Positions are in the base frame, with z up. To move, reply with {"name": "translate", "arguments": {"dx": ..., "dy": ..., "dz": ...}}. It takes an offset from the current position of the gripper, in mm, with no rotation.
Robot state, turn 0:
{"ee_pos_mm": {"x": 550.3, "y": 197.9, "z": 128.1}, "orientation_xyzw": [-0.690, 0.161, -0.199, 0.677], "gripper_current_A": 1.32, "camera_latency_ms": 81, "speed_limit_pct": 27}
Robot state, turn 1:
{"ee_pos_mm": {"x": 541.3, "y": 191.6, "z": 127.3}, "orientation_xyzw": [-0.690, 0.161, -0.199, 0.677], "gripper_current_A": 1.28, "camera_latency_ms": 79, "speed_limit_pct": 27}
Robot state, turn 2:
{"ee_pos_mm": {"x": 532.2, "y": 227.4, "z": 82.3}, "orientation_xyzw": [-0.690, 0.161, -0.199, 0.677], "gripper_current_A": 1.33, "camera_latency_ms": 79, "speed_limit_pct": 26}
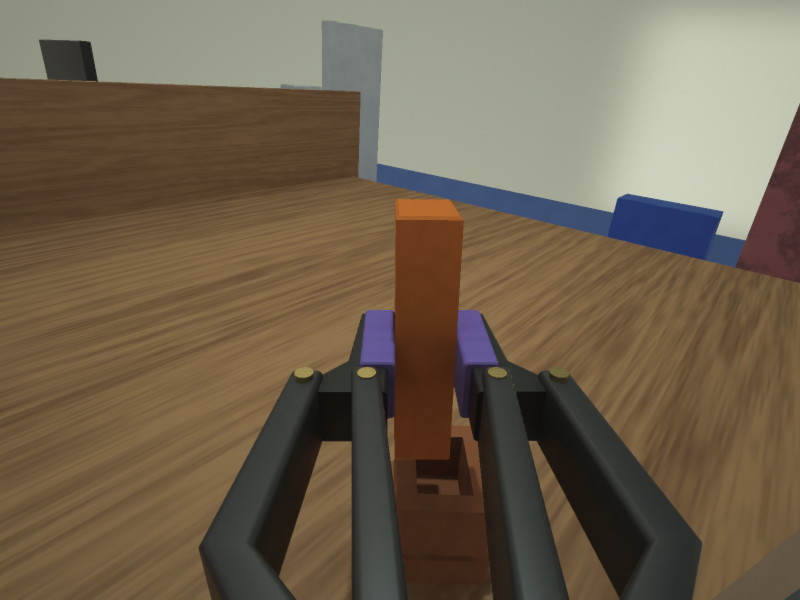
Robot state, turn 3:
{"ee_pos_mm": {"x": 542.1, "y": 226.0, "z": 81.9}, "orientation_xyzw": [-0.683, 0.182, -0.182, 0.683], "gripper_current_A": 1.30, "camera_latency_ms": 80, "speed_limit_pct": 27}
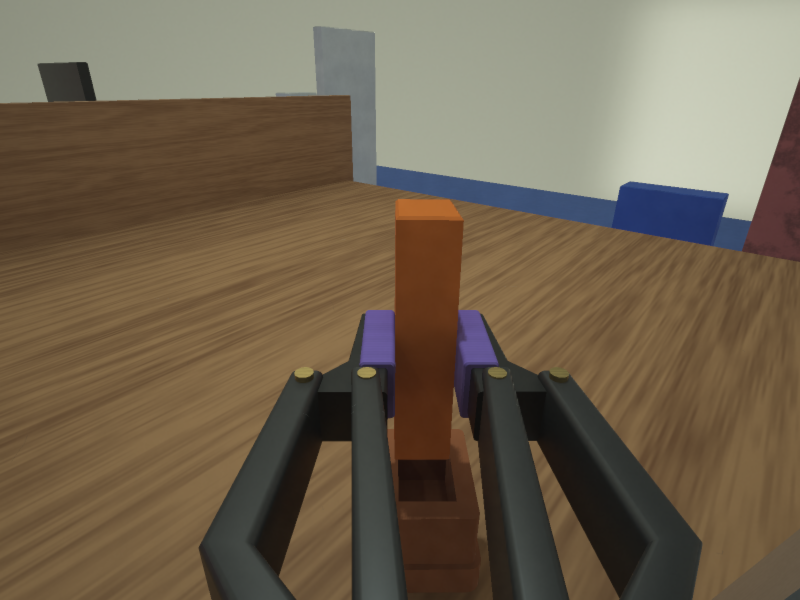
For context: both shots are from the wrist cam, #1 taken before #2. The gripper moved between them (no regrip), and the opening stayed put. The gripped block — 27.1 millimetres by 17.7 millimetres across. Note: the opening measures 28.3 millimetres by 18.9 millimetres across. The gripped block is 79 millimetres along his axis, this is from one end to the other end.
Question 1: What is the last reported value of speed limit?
27%

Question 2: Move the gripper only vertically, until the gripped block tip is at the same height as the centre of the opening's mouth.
{"name": "translate", "arguments": {"dx": 0.0, "dy": 0.0, "dz": -12.5}}

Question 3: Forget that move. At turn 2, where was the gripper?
{"x": 532.2, "y": 227.4, "z": 82.3}

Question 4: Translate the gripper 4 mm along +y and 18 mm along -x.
{"name": "translate", "arguments": {"dx": -18.0, "dy": 4.0, "dz": 0.0}}
